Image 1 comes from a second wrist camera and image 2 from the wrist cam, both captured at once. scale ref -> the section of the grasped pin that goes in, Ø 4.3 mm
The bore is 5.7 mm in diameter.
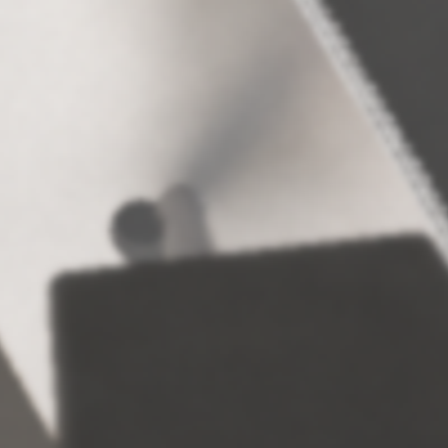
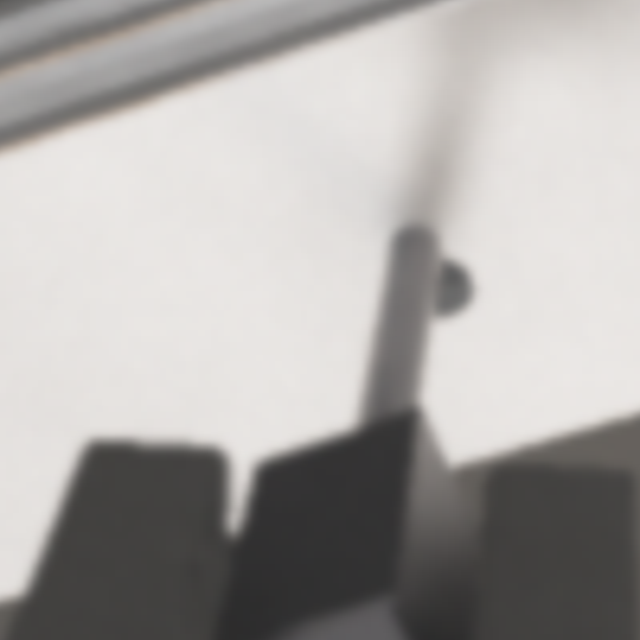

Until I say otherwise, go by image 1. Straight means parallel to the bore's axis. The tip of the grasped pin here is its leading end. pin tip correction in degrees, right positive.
6.0

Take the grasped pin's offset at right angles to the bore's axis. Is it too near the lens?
Yes

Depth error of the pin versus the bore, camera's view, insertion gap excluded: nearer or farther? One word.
nearer
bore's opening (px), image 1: (141, 231)
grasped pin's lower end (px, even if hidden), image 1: (179, 207)
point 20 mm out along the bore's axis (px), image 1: (133, 308)
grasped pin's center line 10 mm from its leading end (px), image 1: (191, 245)
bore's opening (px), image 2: (439, 287)
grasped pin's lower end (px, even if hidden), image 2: (415, 247)
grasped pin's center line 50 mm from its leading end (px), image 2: (364, 555)
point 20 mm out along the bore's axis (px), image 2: (412, 419)
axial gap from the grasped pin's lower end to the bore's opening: 0.3 mm
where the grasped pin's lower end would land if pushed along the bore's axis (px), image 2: (416, 245)
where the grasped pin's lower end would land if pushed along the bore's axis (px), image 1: (179, 205)

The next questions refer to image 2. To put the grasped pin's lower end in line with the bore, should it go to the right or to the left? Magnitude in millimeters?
right, 2.4 mm

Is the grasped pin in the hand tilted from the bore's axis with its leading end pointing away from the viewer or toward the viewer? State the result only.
away

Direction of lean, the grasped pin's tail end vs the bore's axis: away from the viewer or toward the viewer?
toward
